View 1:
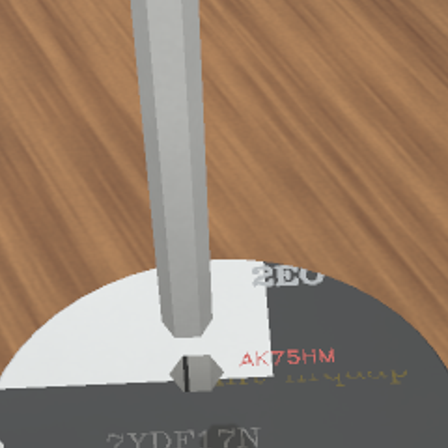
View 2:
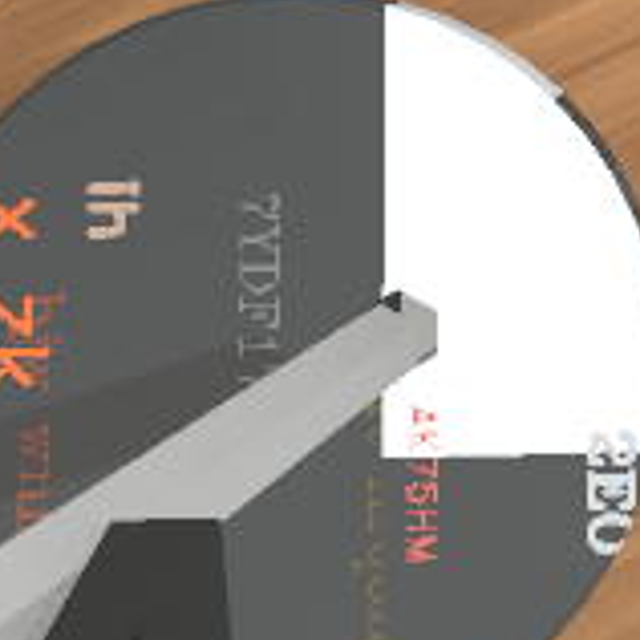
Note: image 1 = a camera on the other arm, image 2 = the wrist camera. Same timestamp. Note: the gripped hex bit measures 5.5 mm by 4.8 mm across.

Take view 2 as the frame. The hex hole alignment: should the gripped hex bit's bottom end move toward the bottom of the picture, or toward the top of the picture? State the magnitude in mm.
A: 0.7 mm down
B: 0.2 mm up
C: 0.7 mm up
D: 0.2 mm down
A
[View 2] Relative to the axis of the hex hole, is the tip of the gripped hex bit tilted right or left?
right
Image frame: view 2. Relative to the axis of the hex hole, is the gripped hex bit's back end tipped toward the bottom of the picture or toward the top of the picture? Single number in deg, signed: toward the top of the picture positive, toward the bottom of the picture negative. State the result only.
0
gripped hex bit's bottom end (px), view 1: (187, 322)
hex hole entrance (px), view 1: (196, 373)
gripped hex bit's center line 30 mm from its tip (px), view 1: (171, 103)
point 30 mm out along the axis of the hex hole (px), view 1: (182, 161)
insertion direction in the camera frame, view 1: [0.01, 0.58, 0.82]
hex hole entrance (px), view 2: (397, 333)
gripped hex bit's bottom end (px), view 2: (382, 344)
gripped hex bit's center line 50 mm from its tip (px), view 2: (85, 557)
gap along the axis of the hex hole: 7.9 mm
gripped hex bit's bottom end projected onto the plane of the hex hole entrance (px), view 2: (403, 324)
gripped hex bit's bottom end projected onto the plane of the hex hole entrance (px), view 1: (190, 370)
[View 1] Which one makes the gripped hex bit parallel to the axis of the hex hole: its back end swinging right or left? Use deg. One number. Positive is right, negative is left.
0
